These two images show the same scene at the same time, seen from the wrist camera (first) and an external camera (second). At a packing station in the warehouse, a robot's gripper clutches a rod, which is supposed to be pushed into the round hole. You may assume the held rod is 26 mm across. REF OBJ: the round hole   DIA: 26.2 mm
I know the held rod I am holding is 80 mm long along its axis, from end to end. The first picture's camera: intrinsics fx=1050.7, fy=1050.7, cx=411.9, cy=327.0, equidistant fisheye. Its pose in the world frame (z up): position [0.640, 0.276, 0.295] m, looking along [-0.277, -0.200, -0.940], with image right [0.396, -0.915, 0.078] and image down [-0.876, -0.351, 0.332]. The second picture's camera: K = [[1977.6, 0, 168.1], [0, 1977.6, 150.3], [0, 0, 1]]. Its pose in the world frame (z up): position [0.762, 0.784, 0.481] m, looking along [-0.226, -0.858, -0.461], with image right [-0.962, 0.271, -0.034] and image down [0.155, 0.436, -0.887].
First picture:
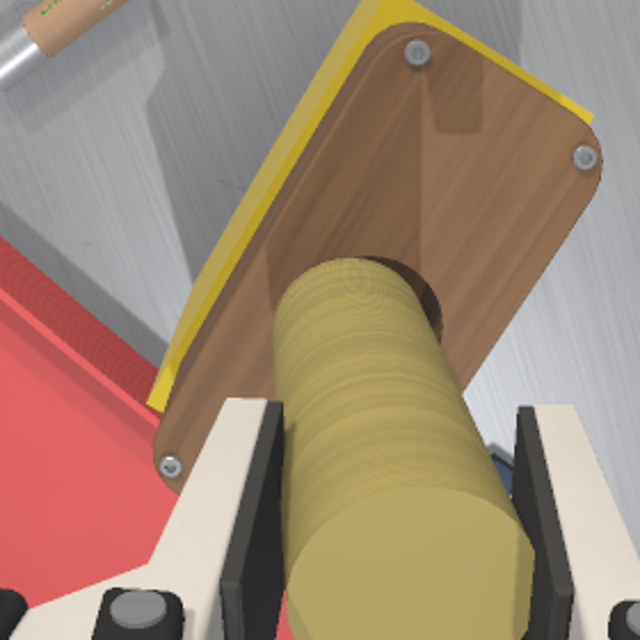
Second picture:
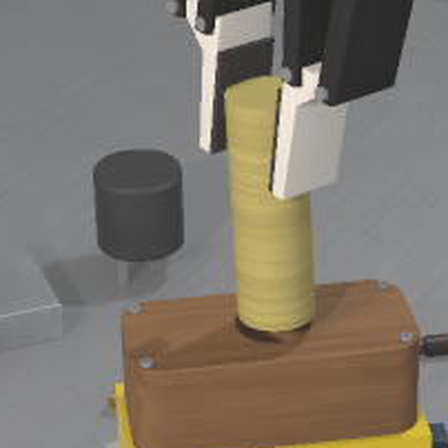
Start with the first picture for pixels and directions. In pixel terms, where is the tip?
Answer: [349, 332]

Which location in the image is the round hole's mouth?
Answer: [369, 327]

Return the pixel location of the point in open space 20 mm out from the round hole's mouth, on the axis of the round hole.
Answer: [373, 369]

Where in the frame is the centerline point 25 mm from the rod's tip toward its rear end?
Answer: [363, 389]

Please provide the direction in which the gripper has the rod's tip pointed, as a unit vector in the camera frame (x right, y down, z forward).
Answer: [-0.14, -0.33, 0.93]

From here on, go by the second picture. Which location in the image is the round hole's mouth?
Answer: [273, 321]

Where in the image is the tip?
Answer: [276, 311]

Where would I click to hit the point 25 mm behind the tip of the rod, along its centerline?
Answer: [273, 245]

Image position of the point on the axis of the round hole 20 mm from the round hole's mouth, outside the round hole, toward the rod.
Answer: [272, 270]

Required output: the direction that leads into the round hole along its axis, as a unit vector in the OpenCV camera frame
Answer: [0.03, 0.89, 0.46]

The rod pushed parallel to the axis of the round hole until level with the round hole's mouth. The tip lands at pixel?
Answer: [276, 327]

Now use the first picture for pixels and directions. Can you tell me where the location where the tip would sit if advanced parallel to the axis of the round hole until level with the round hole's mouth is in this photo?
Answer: [348, 319]

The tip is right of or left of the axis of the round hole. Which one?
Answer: left

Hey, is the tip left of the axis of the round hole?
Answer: yes

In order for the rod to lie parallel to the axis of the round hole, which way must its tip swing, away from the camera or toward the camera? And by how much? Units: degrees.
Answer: away, 1 deg

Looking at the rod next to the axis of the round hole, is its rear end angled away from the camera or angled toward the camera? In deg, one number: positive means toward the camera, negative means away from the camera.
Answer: -1

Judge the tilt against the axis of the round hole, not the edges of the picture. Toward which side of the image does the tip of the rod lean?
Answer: Left

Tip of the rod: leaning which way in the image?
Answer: Left

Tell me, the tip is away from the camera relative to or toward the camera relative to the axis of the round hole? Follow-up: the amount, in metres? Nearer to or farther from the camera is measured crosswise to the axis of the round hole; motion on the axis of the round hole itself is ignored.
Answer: toward, 0.0019 m

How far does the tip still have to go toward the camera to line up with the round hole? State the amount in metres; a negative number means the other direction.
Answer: -0.0019

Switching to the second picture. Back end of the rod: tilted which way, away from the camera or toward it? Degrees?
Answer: Away from the camera, 3°
